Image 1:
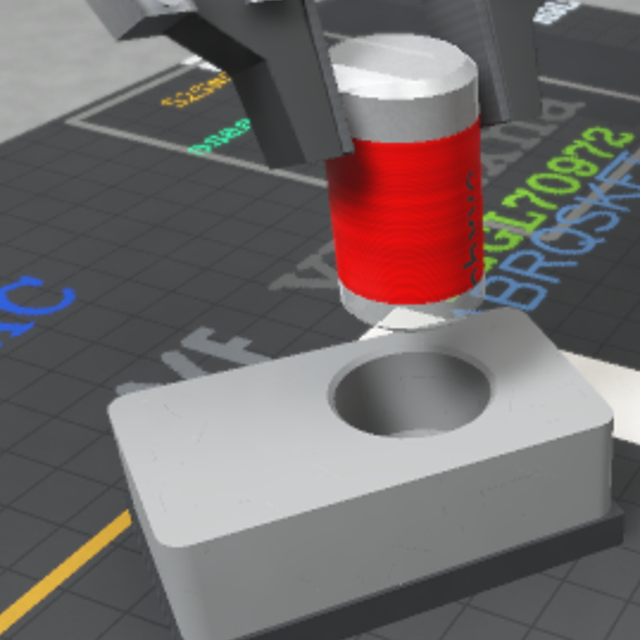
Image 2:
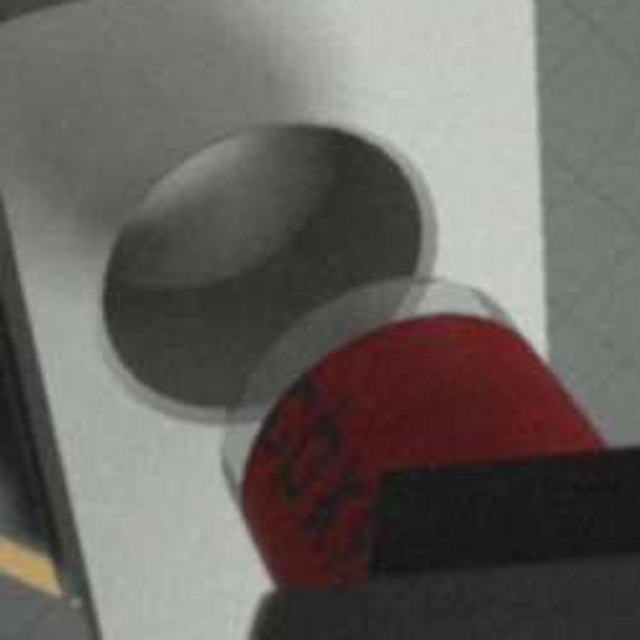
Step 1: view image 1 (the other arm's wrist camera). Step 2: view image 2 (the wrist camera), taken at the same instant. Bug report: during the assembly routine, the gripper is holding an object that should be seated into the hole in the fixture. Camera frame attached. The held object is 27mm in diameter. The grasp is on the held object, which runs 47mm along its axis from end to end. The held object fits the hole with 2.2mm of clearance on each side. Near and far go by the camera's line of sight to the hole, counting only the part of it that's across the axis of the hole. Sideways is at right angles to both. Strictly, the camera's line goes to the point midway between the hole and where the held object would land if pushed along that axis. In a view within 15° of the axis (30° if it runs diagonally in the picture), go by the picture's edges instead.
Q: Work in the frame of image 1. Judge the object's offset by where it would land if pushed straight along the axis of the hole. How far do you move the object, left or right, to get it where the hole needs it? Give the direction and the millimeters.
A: 1.7 mm left

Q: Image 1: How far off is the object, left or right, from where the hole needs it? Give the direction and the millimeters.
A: 1.7 mm right

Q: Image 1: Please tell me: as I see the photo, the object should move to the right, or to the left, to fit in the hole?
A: To the left

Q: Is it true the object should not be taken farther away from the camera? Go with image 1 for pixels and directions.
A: No

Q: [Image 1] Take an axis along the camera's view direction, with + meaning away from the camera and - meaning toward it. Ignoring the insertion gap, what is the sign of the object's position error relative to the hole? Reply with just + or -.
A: -

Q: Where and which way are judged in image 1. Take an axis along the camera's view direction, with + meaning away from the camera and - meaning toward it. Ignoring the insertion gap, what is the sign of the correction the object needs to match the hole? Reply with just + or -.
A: +
